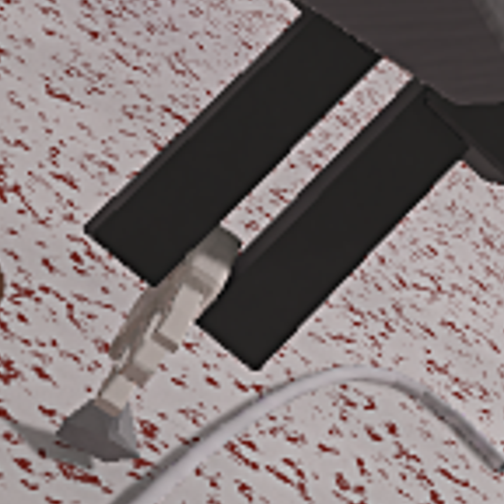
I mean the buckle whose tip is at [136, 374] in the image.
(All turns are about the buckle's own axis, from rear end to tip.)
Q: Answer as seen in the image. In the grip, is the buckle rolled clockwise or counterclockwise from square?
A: counterclockwise

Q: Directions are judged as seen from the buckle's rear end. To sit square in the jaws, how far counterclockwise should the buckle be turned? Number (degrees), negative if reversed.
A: +6

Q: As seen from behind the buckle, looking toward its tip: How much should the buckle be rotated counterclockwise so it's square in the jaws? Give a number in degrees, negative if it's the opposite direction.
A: +6

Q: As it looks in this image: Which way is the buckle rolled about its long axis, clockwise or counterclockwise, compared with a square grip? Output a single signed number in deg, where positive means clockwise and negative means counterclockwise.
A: -6
